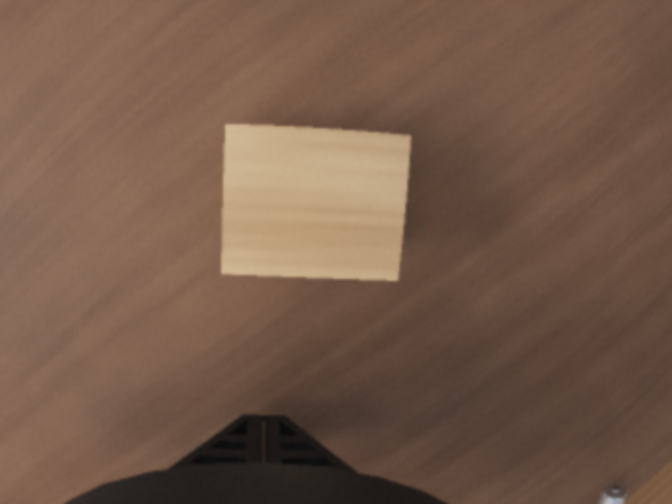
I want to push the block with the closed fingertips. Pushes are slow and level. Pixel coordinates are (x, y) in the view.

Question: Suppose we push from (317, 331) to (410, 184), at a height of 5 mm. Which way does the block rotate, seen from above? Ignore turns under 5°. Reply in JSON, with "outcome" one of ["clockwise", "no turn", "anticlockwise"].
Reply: {"outcome": "anticlockwise"}

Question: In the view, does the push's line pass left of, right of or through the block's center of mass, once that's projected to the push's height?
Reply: Right of it

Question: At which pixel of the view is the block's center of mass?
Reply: (309, 196)

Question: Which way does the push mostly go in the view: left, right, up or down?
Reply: up
